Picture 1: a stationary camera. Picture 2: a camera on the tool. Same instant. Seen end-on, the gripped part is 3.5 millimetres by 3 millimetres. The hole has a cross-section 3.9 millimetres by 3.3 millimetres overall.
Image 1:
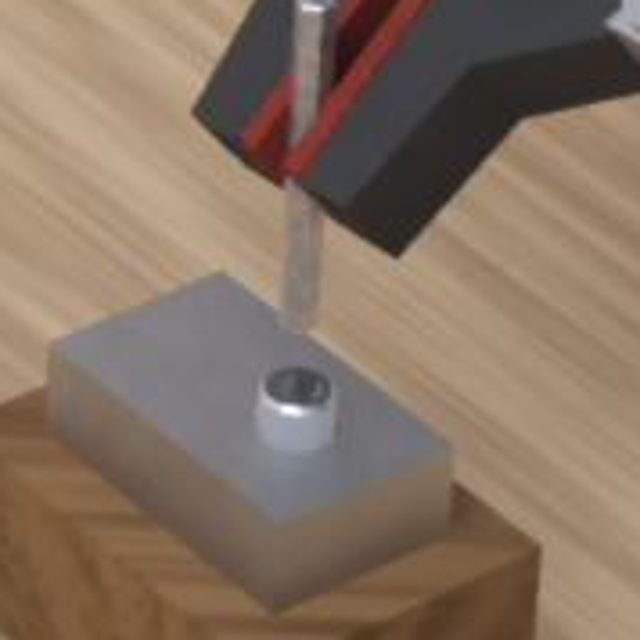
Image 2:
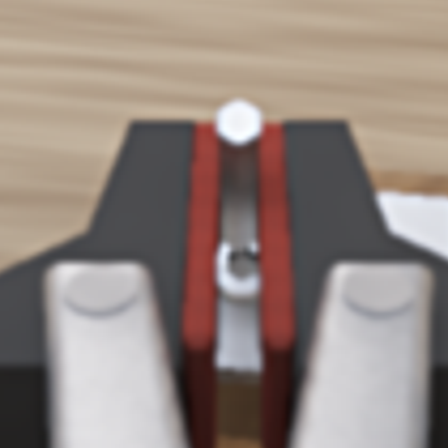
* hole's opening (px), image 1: [298, 387]
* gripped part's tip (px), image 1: [297, 324]
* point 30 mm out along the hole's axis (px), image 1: [316, 86]
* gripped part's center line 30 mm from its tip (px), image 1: [315, 19]
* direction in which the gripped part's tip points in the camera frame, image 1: [-0.03, 0.85, 0.52]
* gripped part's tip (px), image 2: [238, 235]
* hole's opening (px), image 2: [242, 263]
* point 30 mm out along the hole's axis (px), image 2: [243, 172]
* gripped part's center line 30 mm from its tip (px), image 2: [238, 131]
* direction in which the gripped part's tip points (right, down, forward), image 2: [0.00, 0.44, 0.90]
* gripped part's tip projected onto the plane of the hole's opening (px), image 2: [238, 253]
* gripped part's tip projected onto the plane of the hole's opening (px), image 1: [293, 393]

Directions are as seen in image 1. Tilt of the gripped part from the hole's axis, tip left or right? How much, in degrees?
0.0 deg

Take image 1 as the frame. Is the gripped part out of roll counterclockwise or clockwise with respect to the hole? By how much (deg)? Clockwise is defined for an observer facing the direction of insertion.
Unclear from this view: probably between 12.0 deg clockwise and 17.0 deg counterclockwise. I'd look again from closer, or from another side.

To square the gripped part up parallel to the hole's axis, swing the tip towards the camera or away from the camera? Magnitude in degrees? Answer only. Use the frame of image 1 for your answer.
0.0 deg

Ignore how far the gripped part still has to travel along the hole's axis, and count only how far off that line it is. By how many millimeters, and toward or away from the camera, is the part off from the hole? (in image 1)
0.9 mm toward the camera.

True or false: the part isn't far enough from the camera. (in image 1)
True
